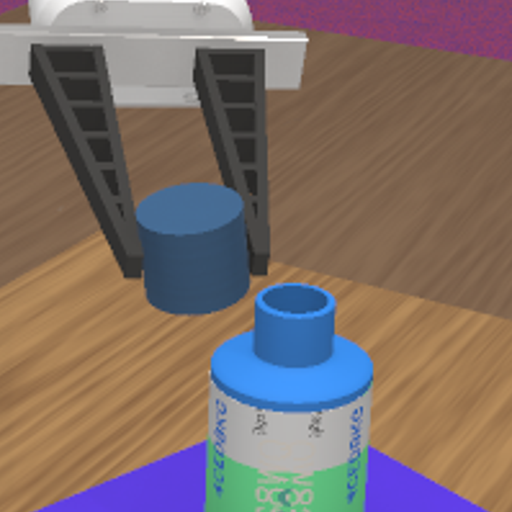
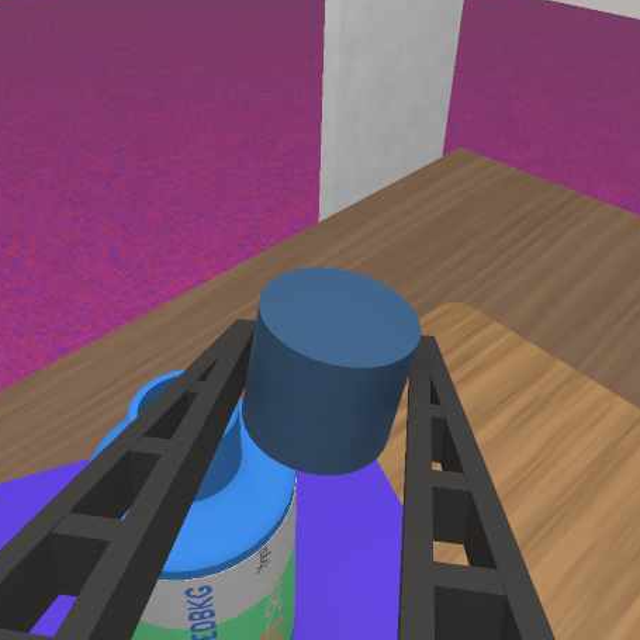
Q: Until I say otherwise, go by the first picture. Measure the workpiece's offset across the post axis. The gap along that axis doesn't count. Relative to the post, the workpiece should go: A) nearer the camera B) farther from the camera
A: B
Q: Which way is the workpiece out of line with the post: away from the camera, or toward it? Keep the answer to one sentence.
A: It is out of line toward the camera.
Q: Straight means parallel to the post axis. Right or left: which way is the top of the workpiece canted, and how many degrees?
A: Left, 7 degrees
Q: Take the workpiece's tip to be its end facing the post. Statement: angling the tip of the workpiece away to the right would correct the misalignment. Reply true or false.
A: false
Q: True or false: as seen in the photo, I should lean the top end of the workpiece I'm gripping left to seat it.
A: False
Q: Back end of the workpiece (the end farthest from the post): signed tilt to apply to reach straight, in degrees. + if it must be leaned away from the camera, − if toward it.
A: 7°
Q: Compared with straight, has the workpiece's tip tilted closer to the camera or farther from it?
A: Farther from the camera.
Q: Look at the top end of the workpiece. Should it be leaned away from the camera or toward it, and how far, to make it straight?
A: Away from the camera, 7 degrees
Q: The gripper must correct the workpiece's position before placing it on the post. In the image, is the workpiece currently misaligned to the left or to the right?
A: To the left
